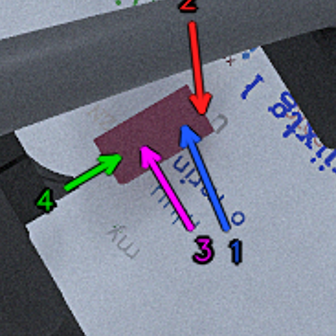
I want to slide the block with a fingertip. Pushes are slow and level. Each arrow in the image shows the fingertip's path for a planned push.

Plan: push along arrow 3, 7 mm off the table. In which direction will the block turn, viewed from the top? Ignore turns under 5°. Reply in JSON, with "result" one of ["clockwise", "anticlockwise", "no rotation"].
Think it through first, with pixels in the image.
The push goes from [190, 227] to [144, 149].
In the image, it goes mostly up.
The center of mass is at [155, 135].
The push's line passes left of the center of mass.
Pushing up, left of the center of mass, turns it clockwise.
Answer: {"result": "clockwise"}
